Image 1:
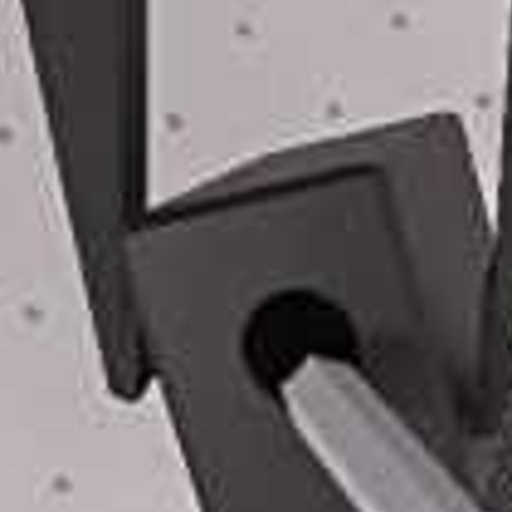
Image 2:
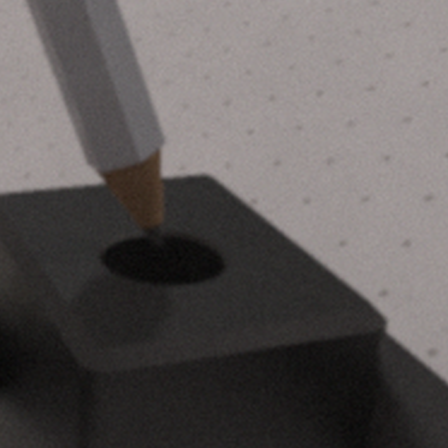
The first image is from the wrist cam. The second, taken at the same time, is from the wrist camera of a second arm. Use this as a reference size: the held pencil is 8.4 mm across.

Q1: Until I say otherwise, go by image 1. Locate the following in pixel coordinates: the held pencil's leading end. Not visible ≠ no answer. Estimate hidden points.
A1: (302, 370)

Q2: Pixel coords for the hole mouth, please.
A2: (300, 349)

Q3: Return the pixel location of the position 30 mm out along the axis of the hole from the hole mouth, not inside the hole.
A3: (245, 404)

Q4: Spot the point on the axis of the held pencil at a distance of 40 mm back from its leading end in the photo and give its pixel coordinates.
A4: (390, 477)

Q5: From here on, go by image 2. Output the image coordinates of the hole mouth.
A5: (163, 256)

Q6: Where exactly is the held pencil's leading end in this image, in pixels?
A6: (159, 244)

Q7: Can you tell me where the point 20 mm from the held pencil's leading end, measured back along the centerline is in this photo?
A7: (94, 65)

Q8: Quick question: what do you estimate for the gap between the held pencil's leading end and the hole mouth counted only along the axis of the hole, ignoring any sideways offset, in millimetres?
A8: 0.3 mm

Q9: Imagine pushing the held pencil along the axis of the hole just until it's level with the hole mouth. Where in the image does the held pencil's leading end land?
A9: (159, 247)

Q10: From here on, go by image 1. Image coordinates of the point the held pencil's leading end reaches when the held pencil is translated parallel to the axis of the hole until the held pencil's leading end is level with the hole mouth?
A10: (302, 369)

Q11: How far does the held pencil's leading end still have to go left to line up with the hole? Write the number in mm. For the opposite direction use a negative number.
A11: 0.1

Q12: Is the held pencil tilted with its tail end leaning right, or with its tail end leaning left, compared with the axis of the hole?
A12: Right

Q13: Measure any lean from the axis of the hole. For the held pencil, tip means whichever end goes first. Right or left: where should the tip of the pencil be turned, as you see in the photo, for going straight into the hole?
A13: right

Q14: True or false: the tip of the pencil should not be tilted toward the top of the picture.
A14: True

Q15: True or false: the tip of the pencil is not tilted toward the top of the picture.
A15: False

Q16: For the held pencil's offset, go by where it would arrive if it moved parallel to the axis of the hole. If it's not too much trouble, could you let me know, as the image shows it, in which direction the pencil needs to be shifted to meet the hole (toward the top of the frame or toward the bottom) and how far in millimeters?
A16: Toward the top of the frame, 2.2 mm

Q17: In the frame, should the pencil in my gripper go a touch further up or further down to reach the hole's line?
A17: up
